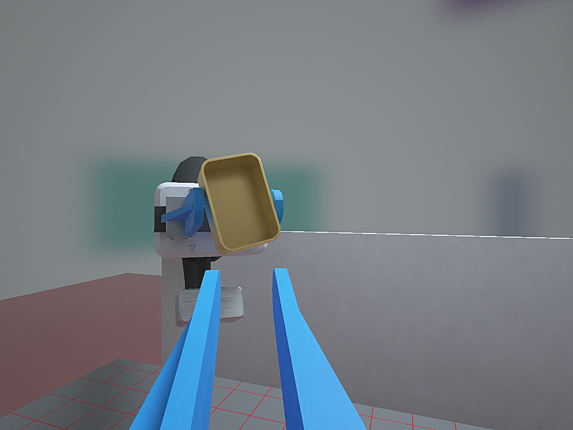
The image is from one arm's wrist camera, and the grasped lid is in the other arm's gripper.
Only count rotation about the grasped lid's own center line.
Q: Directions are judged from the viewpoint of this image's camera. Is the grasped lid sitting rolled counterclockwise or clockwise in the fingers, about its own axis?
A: counterclockwise
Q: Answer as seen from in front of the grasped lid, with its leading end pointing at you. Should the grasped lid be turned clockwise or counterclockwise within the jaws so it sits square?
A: clockwise
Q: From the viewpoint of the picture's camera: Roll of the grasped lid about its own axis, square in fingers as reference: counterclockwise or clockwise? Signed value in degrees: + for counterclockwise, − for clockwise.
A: +13.5
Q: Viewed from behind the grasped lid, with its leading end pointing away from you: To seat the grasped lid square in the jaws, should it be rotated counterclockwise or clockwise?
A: counterclockwise
